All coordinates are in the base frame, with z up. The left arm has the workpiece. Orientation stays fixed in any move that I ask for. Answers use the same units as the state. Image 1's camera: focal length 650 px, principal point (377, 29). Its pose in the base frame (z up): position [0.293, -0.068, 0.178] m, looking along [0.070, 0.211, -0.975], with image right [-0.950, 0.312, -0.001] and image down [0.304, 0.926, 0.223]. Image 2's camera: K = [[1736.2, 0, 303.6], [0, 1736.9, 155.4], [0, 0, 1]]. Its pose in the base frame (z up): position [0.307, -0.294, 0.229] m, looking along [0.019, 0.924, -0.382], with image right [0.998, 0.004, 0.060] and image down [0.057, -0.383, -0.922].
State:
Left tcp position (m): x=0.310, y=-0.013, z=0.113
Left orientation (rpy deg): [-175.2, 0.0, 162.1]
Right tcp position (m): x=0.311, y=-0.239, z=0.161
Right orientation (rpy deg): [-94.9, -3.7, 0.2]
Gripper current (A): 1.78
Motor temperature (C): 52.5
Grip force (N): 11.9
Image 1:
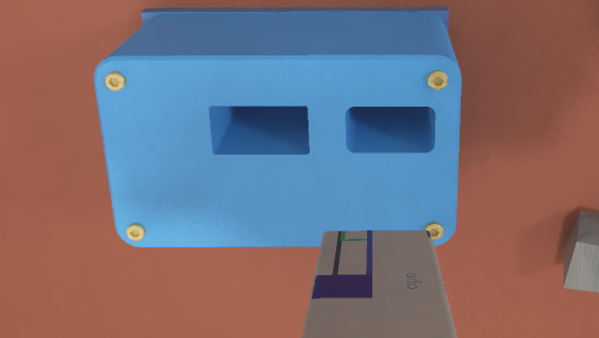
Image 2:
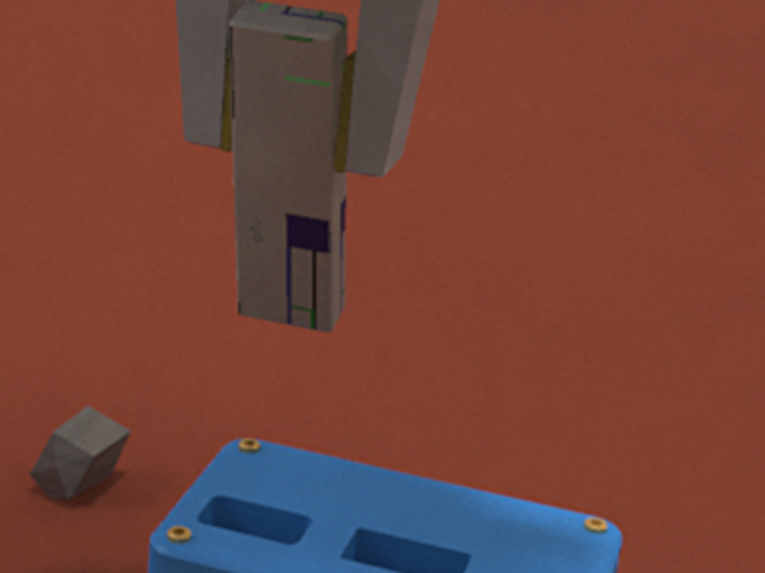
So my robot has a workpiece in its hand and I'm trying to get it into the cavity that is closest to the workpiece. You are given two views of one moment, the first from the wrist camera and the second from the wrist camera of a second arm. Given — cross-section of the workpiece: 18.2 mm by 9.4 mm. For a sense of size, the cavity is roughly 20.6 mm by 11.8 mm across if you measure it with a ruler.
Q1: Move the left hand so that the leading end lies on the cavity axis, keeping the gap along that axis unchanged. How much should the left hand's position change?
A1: x=-0.003, y=-0.001, z=0.000
